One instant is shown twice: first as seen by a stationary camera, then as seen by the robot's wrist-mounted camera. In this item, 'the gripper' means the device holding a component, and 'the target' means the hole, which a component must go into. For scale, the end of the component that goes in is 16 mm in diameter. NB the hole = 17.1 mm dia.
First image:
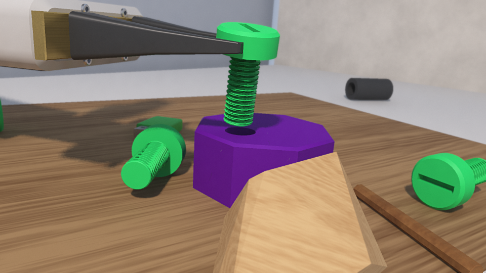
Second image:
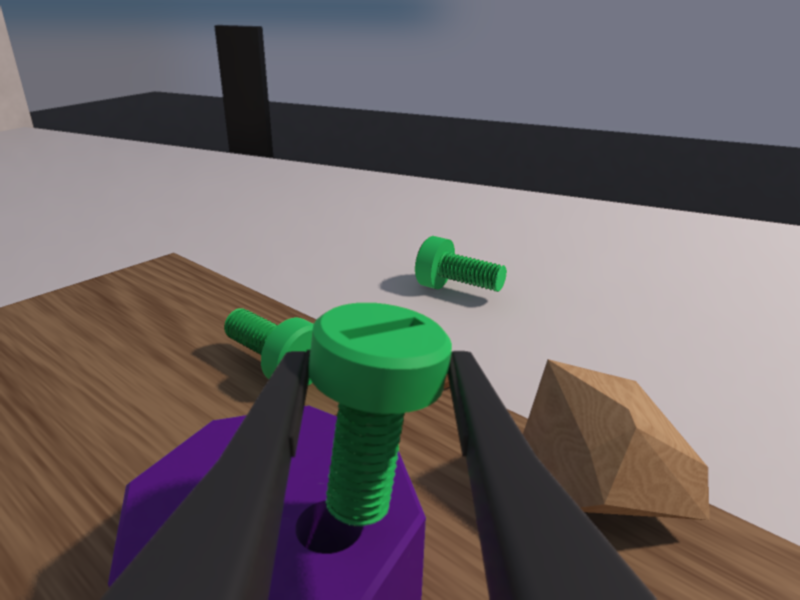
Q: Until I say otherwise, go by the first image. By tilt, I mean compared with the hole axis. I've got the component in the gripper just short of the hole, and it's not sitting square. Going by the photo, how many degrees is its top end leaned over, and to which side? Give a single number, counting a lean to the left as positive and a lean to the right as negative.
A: -2.9°

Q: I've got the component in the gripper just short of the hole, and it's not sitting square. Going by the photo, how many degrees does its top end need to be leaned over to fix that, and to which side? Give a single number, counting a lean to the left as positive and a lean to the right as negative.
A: 2.9°

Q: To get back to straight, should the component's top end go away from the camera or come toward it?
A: Away

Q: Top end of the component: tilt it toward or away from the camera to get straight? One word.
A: away

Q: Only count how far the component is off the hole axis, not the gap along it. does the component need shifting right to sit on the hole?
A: yes

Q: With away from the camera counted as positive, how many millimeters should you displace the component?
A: 6.9 mm

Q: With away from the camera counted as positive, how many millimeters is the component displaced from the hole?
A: -6.9 mm
